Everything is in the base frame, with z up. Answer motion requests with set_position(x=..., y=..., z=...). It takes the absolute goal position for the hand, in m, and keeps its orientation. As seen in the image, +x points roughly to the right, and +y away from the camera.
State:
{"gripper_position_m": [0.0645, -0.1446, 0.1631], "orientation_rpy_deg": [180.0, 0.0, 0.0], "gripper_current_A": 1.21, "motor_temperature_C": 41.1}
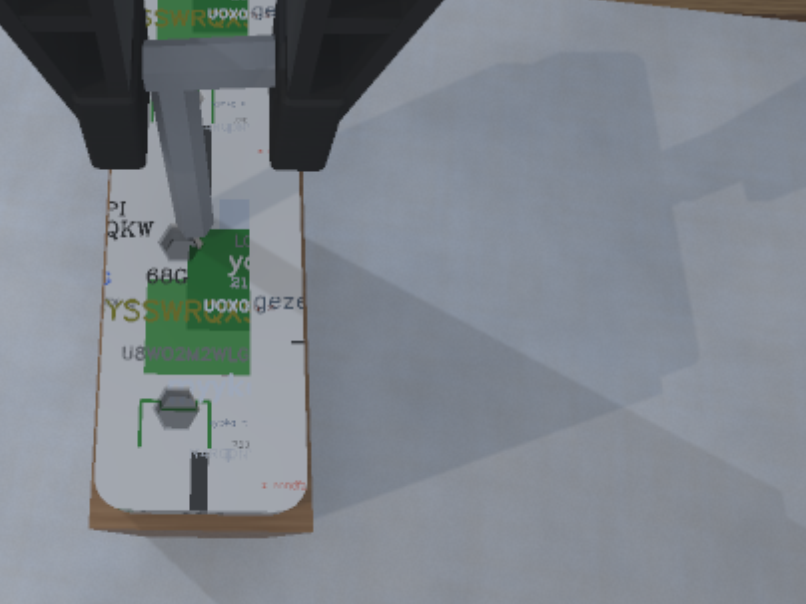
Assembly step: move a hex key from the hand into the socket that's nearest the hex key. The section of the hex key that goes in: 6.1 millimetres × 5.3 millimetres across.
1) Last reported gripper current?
1.21 A

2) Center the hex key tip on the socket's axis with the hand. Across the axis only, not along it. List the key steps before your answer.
Now at [0.0645, -0.1446, 0.1631]
Move by [-0.0022, -0.0028, 0.0000]
x: 0.0645 - 0.0022 = 0.0623
y: -0.1446 - 0.0028 = -0.1474
z: 0.1631 + 0.0000 = 0.1631
Answer: set_position(x=0.0623, y=-0.1474, z=0.1631)

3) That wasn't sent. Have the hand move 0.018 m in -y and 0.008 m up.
set_position(x=0.0645, y=-0.1626, z=0.1711)
